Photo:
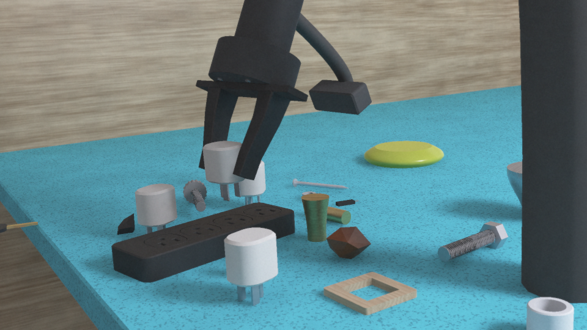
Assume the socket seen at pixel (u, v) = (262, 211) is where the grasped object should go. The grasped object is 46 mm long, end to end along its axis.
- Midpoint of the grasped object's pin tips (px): (228, 197)
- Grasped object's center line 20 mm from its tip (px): (226, 174)
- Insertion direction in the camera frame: [0.05, 0.98, 0.21]

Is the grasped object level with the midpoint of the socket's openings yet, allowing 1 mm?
No
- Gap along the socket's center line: 1.94 cm
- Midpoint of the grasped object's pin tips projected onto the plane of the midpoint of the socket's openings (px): (230, 220)

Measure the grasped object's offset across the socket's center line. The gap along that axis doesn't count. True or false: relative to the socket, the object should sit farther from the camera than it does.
True

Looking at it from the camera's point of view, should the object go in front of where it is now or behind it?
behind

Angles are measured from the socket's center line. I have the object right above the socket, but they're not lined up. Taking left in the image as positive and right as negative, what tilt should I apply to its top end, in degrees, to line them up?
-1.8°
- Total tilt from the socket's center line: 2.0°
